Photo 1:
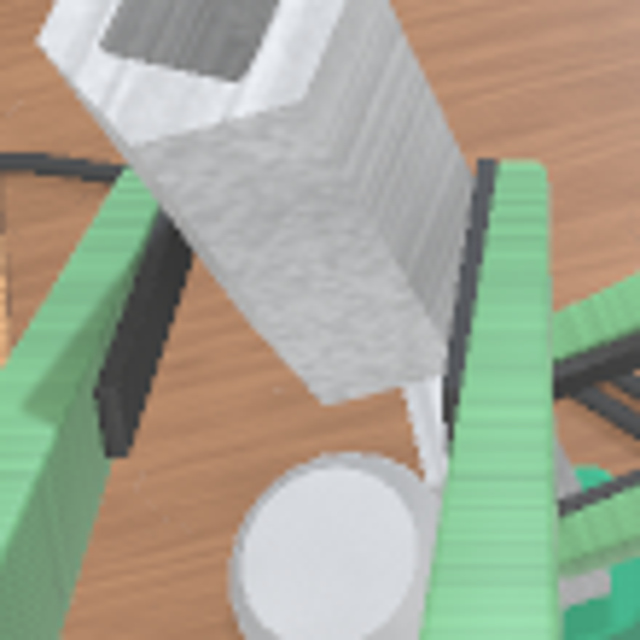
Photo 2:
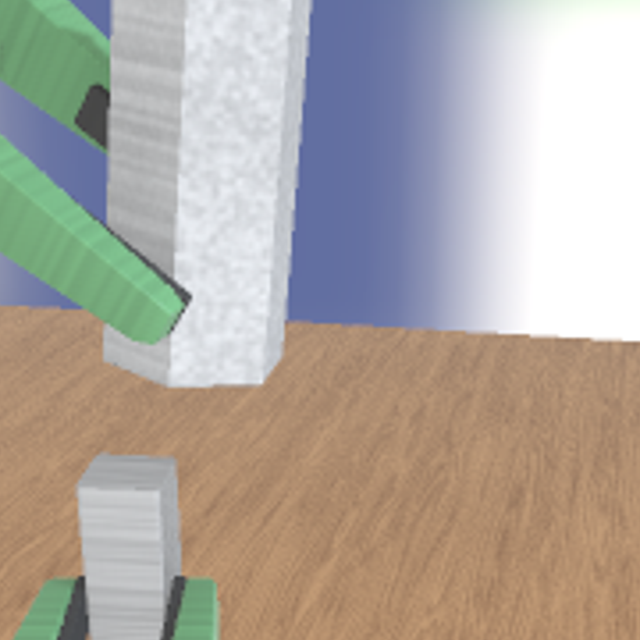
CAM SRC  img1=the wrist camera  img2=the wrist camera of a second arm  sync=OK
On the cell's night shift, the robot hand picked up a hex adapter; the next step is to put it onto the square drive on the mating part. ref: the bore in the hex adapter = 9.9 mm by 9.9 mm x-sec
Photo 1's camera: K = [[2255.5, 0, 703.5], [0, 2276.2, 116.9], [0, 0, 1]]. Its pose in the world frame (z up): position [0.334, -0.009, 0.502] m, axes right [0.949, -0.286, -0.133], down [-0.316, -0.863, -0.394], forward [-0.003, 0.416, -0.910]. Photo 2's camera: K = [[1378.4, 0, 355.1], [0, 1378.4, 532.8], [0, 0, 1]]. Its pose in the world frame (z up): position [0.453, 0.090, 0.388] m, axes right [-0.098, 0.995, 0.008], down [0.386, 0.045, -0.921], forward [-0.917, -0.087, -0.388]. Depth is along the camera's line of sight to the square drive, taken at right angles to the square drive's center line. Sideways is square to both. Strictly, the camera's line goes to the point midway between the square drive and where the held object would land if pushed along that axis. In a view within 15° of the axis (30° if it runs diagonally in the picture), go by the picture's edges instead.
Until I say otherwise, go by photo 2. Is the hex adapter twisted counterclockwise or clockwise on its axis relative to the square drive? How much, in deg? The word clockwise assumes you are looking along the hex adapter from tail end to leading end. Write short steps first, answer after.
Across its leading end, its midline runs from x=135, y=338 to x=257, y=384
Matched to the square drive, that would run from x=110, y=349 to x=279, y=371
So it's rolled about 34° clockwise
Answer: Clockwise, 34 deg

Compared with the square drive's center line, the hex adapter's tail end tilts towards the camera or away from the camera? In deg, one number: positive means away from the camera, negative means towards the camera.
1

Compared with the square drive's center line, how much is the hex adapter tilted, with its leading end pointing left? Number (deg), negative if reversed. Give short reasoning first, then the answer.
Leading end at x=194, y=360
30 mm back along its center line: x=209, y=81
If it were straight, that would be at x=181, y=80
The difference has a component of 28.1 px right
At about 9.83 px/mm, that's 28.1 / 9.83 = 2.9 mm
Its tail end leans asin(2.9 / 30) = 6° that way, so its leading end points left
Answer: 6

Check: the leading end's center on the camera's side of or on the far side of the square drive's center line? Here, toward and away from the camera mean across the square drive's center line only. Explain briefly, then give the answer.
Photo 2: leading end at x=194, y=360, square drive at x=127, y=471
Photo 1: leading end at x=376, y=283, square drive at x=471, y=414
Let g be the gap along the axis, d the offset away from photo 2's camera, and s the offset to the right in photo 2
s ≈ 8.3 mm
In photo 2 it looks 11.9 mm out along the axis: 0.92 g + 0.4 d - 0.01 s = 11.9
In photo 1 it looks -1.4 mm across the axis (right is positive): -1.0 d = -1.4
Solving: g = 12.4 mm, d = 1.4 mm
Answer: Far side
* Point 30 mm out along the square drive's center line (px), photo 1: x=395, y=279
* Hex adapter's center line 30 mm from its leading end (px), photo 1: x=254, y=85
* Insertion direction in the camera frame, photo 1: [0.08, 0.42, 0.91]
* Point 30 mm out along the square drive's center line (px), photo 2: x=107, y=208
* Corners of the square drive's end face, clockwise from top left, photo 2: x=97, y=453, x=177, y=457, x=158, y=490, x=74, y=486
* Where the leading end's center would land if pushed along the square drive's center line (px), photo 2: x=199, y=463
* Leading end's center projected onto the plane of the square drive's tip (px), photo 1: x=408, y=338
